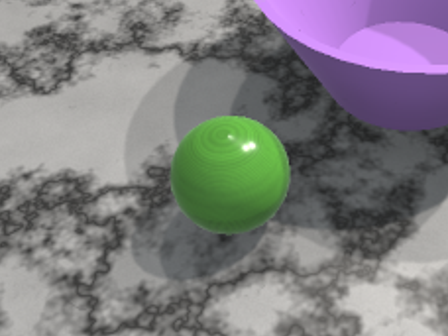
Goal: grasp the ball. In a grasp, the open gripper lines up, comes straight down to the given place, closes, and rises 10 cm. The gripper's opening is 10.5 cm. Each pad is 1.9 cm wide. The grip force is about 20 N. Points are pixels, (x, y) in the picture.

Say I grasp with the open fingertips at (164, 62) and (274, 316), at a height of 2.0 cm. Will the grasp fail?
No
